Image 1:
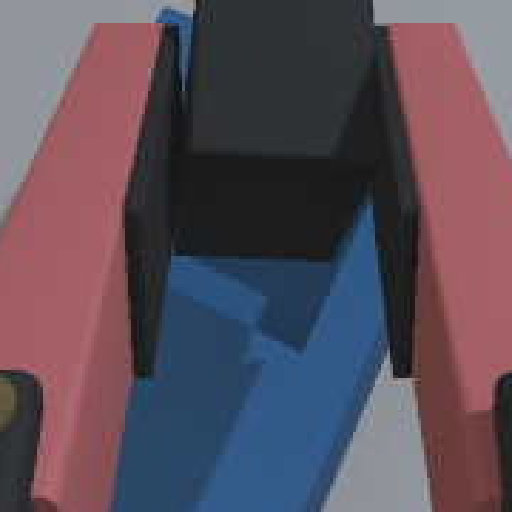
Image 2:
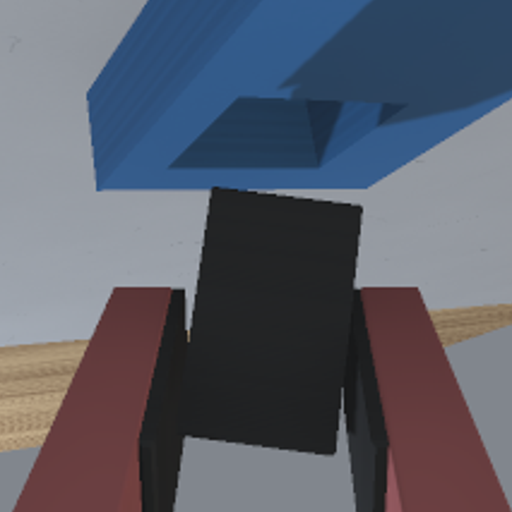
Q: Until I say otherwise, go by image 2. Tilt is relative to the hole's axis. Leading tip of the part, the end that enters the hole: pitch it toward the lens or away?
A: Away
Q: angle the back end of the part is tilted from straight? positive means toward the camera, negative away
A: -4.1°
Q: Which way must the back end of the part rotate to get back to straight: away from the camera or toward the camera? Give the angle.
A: Toward the camera, 4.1°
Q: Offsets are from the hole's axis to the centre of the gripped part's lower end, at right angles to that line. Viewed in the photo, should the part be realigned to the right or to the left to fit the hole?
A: Right
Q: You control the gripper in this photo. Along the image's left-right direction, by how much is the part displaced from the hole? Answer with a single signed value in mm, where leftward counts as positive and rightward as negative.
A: +1.2 mm
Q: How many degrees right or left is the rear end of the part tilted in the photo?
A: 16.7° left.
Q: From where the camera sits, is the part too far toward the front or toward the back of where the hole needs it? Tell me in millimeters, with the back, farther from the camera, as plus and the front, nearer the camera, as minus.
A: +1.6 mm
